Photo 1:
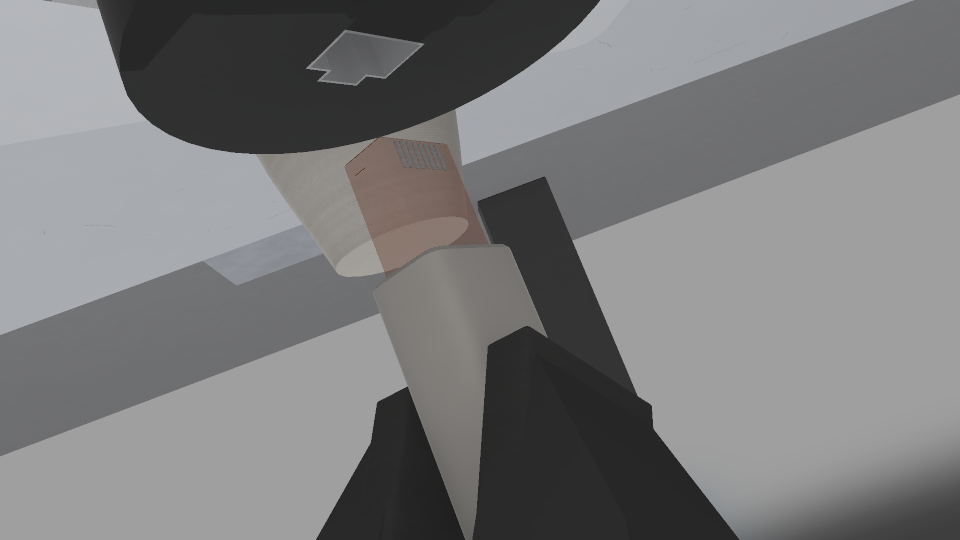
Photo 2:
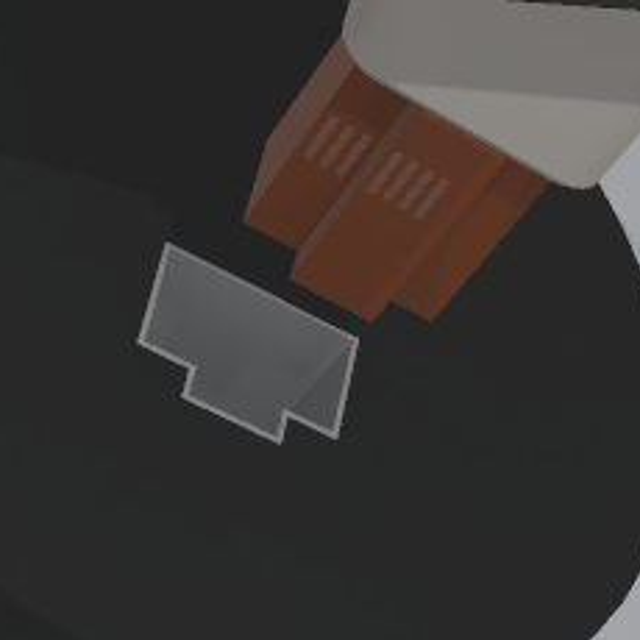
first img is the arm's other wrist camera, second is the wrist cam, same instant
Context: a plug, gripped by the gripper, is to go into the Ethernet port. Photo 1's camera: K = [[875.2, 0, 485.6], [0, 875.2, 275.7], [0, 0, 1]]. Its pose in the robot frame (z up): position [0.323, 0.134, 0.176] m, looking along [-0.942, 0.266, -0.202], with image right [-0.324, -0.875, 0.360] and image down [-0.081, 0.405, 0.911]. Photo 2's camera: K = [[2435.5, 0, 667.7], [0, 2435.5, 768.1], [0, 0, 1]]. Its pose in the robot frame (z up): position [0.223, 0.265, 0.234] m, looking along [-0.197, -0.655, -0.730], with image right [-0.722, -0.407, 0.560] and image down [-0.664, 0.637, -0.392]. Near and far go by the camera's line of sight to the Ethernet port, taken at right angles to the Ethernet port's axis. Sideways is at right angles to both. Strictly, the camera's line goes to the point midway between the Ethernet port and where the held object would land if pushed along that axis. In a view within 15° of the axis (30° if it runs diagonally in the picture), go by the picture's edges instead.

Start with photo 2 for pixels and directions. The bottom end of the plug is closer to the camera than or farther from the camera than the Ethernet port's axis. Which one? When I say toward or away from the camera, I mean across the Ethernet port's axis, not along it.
closer

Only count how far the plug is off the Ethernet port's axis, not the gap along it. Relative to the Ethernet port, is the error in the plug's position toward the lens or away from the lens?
Toward the lens

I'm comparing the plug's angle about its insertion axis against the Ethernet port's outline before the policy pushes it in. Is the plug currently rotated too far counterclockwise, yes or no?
No.

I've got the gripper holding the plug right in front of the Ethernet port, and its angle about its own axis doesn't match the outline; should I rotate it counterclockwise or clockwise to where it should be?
Rotate it 2° counterclockwise.

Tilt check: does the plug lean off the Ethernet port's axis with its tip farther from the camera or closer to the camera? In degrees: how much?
1° closer

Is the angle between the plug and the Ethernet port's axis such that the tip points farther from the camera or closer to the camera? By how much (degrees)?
1° closer
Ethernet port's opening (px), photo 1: (366, 55)
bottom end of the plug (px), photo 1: (396, 153)
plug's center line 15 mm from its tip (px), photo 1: (440, 265)
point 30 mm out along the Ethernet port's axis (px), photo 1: (453, 279)
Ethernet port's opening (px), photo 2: (251, 341)
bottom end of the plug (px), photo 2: (347, 233)
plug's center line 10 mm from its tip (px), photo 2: (433, 121)
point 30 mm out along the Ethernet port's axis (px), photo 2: (510, 32)
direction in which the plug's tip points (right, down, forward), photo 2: [-0.55, 0.43, 0.72]
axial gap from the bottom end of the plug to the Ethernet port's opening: 13.0 mm
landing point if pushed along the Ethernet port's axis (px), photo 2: (246, 354)
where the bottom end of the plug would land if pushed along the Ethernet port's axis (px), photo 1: (360, 60)
